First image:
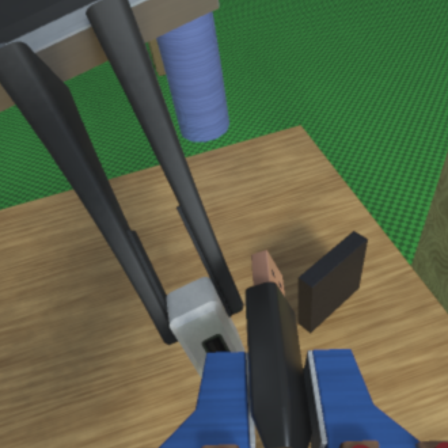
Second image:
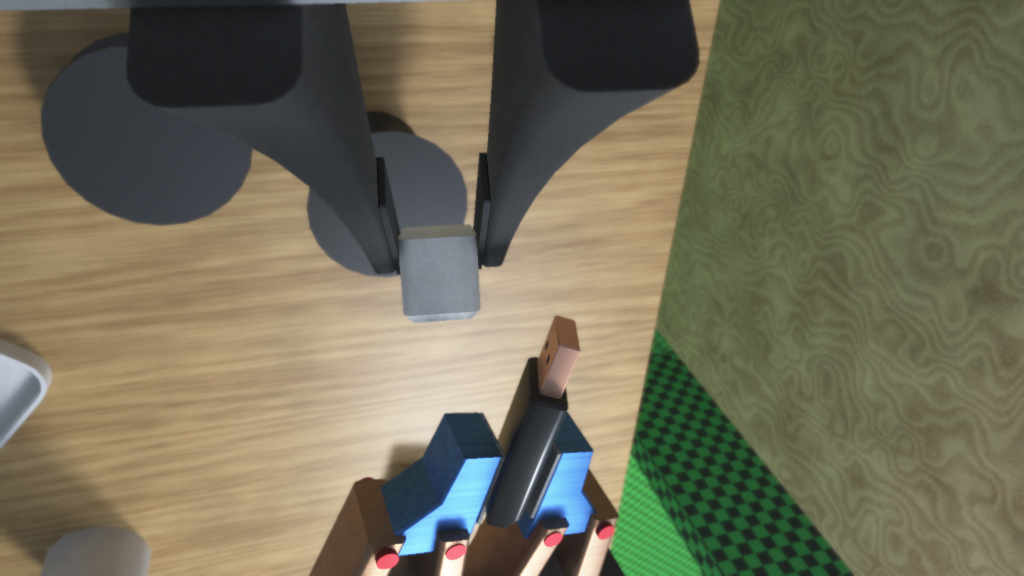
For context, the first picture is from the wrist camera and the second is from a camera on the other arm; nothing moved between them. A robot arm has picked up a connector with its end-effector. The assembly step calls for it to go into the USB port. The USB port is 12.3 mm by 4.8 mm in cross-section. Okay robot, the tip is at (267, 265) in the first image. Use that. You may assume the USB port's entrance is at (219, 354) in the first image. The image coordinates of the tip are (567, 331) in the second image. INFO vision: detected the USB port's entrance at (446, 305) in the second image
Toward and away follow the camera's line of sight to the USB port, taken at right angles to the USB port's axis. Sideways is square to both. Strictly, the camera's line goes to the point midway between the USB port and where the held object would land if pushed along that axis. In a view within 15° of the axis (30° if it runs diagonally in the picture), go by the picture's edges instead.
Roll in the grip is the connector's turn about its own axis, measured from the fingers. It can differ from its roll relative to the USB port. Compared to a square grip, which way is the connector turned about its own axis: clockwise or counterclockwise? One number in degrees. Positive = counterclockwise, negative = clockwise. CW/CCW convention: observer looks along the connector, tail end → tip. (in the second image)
+23
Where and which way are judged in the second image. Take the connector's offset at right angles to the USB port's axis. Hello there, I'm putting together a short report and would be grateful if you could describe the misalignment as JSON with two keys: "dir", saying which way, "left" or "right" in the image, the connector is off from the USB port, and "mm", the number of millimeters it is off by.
{"dir": "right", "mm": 25}
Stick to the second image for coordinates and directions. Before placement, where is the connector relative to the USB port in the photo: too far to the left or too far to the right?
It's too far to the right.
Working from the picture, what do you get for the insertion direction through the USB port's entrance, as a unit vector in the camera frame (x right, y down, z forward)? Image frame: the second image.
[-0.05, -0.98, -0.18]
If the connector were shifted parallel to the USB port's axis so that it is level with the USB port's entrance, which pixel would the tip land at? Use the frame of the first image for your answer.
(264, 261)
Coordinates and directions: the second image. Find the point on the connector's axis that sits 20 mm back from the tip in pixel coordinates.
(535, 410)
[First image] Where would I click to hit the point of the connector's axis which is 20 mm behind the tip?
(273, 328)
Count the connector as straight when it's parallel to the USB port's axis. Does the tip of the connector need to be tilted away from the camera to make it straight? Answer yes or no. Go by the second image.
yes
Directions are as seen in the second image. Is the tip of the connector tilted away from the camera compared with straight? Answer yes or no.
no
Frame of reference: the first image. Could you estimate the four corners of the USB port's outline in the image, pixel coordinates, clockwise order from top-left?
(203, 342), (218, 335), (234, 364), (220, 371)
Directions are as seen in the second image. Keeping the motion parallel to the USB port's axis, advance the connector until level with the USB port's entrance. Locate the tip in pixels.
(567, 320)
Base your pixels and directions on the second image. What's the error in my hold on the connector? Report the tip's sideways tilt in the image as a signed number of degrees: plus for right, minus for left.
19°
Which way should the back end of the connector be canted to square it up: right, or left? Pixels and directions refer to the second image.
It should be canted right.
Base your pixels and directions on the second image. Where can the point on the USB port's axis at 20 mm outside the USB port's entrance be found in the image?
(452, 390)
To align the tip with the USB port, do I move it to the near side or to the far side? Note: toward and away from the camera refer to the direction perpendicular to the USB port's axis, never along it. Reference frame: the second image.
Far side
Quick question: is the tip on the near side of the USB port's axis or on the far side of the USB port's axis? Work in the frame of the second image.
Near side
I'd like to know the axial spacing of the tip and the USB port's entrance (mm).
2
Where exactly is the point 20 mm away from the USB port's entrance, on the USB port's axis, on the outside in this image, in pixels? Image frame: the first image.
(233, 402)
